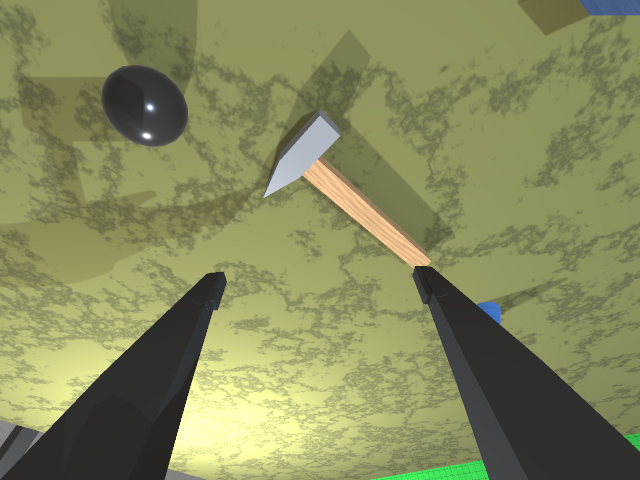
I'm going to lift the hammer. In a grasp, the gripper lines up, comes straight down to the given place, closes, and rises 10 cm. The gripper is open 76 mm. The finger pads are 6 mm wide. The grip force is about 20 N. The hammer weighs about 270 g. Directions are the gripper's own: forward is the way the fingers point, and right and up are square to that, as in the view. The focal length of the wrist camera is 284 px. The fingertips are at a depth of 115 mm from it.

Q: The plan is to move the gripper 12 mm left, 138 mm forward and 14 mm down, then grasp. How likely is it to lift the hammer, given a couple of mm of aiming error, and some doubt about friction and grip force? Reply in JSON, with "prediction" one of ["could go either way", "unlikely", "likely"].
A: {"prediction": "could go either way"}

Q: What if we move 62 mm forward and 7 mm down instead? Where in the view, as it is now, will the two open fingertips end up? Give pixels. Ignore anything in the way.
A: (253, 208) and (381, 204)

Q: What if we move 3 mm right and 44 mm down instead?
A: (252, 337) and (403, 333)

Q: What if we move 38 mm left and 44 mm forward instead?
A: (173, 217) and (317, 213)

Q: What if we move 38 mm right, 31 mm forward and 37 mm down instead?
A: (320, 280) and (453, 276)

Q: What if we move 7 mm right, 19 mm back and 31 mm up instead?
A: (209, 245) and (475, 238)

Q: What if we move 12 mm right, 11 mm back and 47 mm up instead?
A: (221, 181) and (499, 173)

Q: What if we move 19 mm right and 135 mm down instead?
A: (296, 411) and (405, 408)

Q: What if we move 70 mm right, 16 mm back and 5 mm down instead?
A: (406, 310) and (609, 303)
